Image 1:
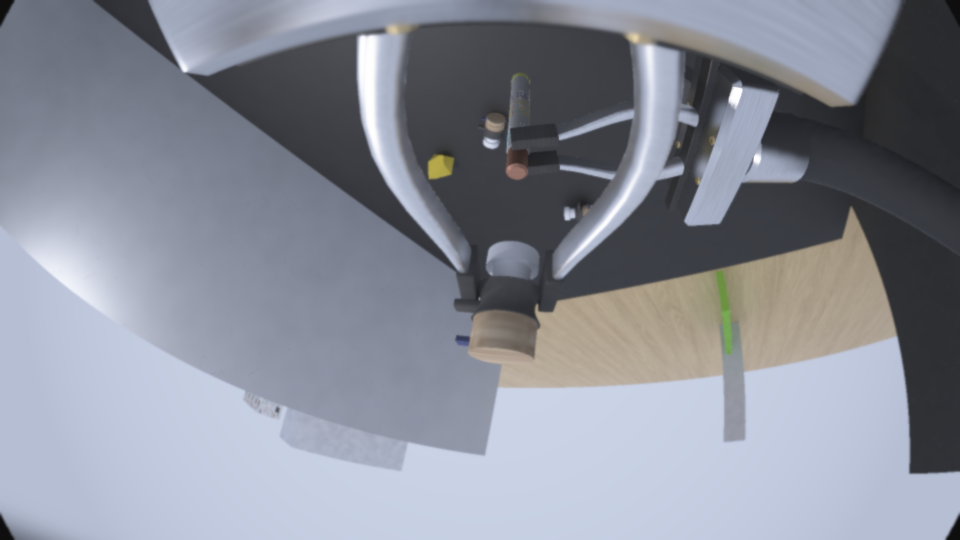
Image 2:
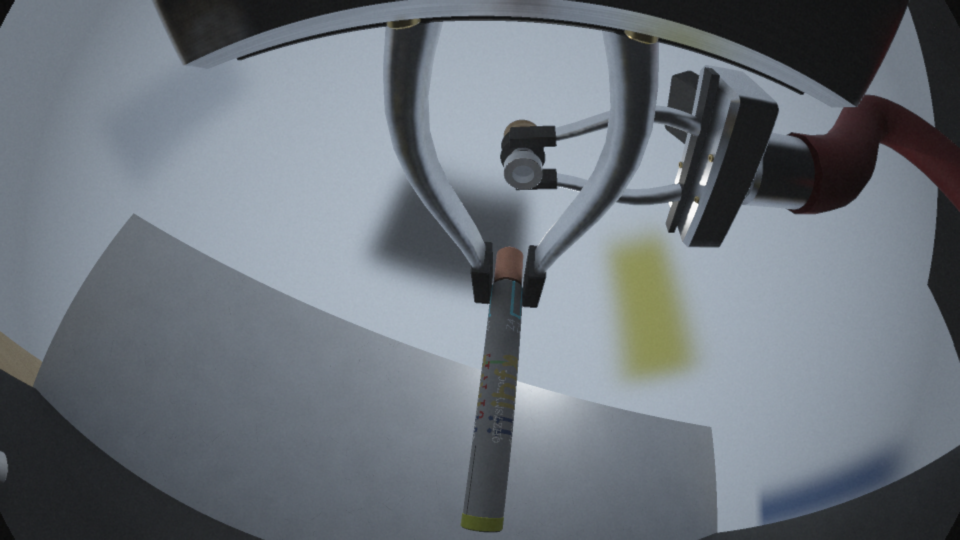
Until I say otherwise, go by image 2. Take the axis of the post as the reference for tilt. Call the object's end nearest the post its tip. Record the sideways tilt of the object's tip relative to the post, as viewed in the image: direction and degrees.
Right, 1.8°

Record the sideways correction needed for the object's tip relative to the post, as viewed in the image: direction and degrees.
Left, 1.8°

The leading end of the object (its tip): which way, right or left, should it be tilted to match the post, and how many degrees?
Left, 1.8°

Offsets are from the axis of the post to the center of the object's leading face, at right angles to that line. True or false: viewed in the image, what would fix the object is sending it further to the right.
False

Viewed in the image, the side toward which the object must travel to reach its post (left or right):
Left

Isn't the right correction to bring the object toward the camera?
No

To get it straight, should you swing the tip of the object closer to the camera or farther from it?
farther

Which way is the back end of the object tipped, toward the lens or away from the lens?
Away from the lens

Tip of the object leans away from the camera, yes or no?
No
